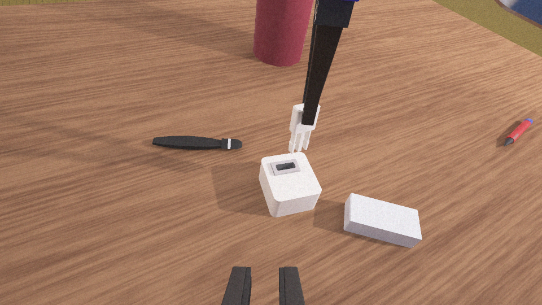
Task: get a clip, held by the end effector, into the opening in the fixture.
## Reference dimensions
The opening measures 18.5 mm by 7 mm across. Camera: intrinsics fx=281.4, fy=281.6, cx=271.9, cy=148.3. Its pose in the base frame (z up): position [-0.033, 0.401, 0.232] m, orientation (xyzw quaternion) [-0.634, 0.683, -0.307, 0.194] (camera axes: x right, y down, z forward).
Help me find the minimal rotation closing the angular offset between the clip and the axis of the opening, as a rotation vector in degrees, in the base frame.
[1, -6, 0]

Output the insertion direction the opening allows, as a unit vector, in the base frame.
[0.00, 0.00, -1.00]

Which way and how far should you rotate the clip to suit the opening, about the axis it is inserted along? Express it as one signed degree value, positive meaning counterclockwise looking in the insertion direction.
-9°

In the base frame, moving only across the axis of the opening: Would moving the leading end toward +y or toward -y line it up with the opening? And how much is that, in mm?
7.1 mm +y

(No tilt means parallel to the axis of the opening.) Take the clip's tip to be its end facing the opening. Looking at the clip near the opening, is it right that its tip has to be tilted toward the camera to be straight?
No

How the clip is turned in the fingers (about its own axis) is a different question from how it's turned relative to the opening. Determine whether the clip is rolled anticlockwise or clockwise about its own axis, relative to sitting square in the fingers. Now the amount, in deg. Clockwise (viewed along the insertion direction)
32 degrees anticlockwise

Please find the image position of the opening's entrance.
(285, 166)

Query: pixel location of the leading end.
(297, 149)

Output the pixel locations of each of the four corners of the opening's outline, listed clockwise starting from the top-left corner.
(275, 164), (293, 161), (296, 167), (277, 170)

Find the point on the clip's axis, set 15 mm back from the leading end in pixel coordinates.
(300, 136)

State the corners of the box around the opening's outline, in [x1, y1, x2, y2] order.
[275, 161, 296, 170]

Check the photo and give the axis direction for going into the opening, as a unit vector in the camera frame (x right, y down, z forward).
[-0.12, 0.67, 0.74]

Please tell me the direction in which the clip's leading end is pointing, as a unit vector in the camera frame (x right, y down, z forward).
[-0.10, 0.74, 0.67]

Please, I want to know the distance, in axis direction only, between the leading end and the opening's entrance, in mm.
22.6

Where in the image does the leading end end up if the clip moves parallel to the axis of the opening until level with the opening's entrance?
(293, 165)

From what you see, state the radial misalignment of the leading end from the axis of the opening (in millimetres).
7.1
